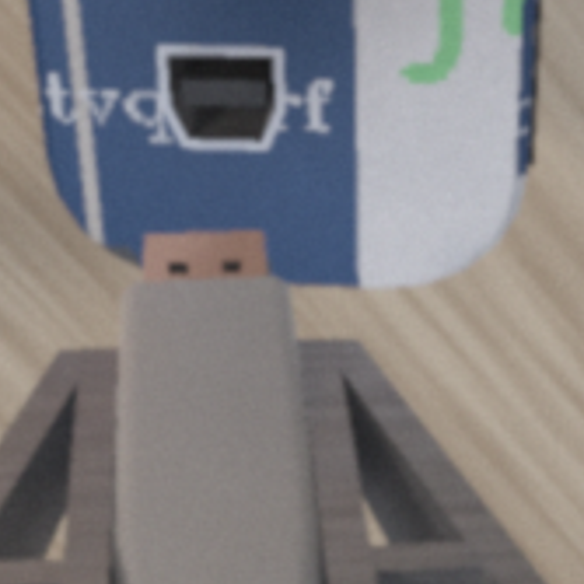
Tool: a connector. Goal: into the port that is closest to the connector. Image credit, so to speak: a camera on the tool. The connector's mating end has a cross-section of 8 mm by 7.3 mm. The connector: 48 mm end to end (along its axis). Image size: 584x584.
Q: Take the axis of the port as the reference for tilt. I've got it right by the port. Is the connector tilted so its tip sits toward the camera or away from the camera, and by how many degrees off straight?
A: Tip away from the camera, 11°

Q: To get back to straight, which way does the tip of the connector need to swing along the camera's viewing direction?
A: Toward the camera
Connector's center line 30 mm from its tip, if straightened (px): (131, 577)
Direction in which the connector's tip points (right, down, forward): [-0.05, -0.50, 0.87]
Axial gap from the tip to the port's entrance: 21.6 mm

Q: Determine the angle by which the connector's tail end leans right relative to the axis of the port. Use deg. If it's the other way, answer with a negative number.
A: 7

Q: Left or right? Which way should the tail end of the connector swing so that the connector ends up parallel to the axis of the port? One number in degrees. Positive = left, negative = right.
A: 7
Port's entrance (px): (222, 98)
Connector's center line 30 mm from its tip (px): (215, 510)
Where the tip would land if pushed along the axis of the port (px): (246, 117)
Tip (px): (205, 279)

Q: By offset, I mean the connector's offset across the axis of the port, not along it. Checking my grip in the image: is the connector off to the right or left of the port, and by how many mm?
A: Right, 2.1 mm

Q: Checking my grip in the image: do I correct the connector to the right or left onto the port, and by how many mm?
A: Left, 2.1 mm

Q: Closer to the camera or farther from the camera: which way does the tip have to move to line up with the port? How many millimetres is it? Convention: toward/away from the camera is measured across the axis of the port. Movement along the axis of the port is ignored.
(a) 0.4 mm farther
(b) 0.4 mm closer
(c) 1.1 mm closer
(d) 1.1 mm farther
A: c

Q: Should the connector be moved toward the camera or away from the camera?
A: toward the camera
